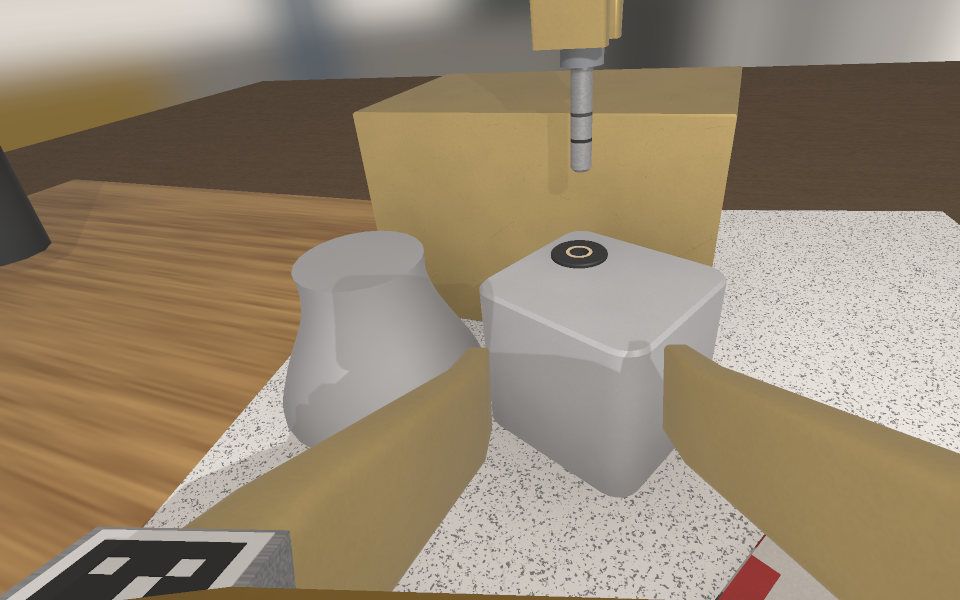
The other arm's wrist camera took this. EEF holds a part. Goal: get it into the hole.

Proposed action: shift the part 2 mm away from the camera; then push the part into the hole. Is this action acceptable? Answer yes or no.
Yes. It's already straight, so go ahead.

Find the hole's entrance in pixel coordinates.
x=579, y=251

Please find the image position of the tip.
x=580, y=170

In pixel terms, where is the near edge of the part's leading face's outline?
x=580, y=172

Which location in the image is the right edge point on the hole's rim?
x=588, y=251

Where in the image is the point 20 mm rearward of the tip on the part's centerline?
x=581, y=102

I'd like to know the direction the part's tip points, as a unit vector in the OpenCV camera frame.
[0.09, 0.86, 0.51]

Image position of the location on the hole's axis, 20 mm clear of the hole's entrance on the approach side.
x=579, y=196

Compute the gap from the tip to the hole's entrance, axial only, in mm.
29 mm

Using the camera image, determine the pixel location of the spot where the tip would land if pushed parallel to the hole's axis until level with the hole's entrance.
x=579, y=254

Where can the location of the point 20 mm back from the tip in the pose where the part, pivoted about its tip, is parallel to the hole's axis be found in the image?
x=581, y=102
